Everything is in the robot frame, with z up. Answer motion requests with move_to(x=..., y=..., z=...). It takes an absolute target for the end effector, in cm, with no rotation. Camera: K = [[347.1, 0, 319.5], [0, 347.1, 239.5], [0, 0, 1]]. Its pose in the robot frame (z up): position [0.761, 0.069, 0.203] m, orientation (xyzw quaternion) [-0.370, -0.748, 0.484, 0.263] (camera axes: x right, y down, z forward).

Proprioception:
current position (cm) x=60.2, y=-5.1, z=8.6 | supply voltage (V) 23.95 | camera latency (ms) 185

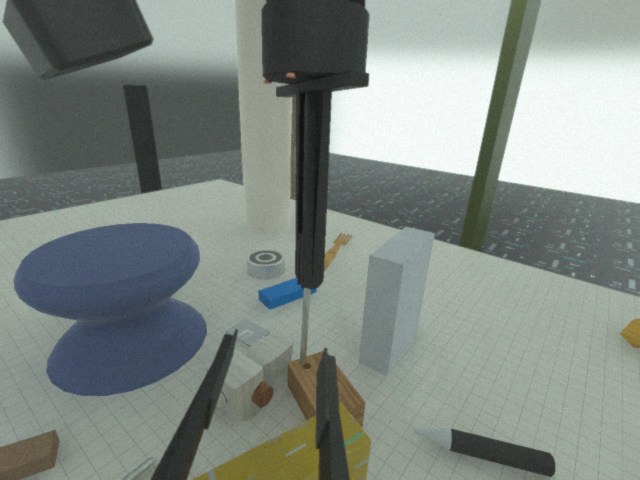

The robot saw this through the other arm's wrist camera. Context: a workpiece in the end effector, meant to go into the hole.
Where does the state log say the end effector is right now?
x=60.2, y=-5.1, z=8.6
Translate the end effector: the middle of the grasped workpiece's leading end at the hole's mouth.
move_to(x=59.9, y=-4.9, z=8.4)
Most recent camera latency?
185 ms
